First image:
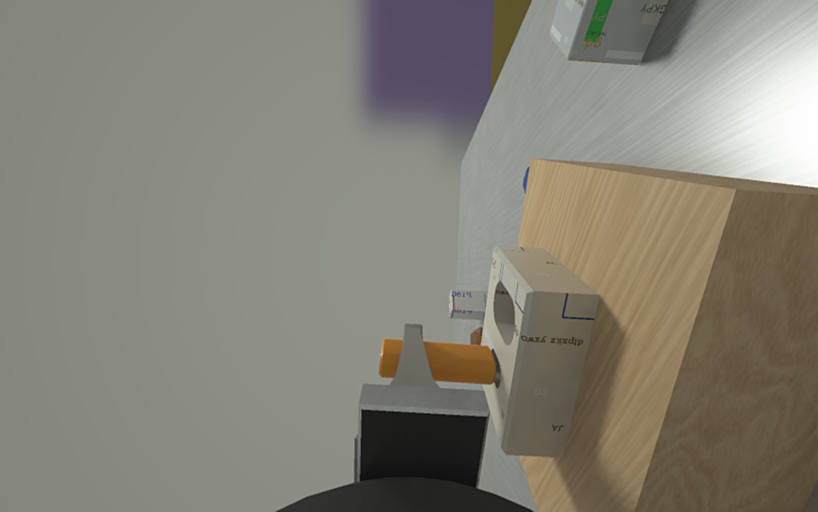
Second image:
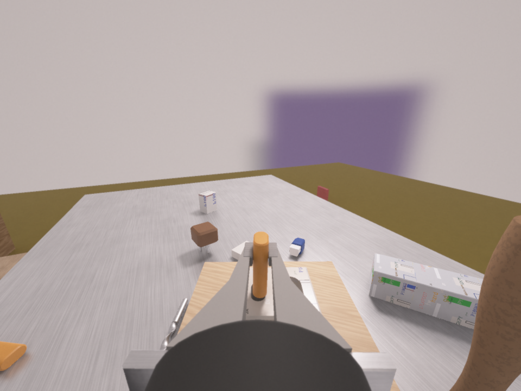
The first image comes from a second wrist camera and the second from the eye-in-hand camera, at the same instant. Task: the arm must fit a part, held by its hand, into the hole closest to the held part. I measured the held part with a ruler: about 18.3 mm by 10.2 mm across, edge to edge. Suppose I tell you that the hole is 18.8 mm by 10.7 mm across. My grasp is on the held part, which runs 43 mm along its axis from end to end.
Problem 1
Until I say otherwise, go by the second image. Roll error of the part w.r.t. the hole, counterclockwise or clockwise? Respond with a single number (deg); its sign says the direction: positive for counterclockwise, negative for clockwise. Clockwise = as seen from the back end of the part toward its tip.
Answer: -1
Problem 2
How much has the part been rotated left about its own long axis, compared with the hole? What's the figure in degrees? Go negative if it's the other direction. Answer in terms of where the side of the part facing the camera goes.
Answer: +1
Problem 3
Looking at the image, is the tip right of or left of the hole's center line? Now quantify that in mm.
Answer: right, 1.2 mm
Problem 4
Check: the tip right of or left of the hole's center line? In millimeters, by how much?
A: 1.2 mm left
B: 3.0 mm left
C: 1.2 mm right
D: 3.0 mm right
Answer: C
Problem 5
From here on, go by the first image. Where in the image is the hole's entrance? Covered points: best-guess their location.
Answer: [494, 367]
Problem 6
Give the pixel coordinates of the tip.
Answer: [491, 364]
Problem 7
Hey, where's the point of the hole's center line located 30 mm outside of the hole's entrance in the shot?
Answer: [418, 363]
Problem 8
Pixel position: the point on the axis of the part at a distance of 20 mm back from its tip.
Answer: [440, 361]
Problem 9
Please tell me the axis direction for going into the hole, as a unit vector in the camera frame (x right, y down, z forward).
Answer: [1.00, 0.06, 0.02]
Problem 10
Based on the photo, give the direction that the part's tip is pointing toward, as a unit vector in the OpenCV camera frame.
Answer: [1.00, 0.08, 0.03]
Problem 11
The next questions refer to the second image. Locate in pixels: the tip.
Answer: [259, 289]
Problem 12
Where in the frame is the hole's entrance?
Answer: [258, 291]
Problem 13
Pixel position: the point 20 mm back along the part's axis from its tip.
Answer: [260, 266]
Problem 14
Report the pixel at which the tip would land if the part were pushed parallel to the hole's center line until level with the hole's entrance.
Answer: [259, 291]
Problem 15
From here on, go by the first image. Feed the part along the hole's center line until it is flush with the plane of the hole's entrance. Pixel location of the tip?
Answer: [495, 364]
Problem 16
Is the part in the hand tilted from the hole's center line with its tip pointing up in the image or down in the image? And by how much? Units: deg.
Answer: down, 1°
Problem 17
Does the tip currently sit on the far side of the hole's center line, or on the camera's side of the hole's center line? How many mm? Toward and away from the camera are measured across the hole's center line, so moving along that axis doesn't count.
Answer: camera's side, 0.6 mm
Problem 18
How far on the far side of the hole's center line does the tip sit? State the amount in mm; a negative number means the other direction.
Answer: -0.6
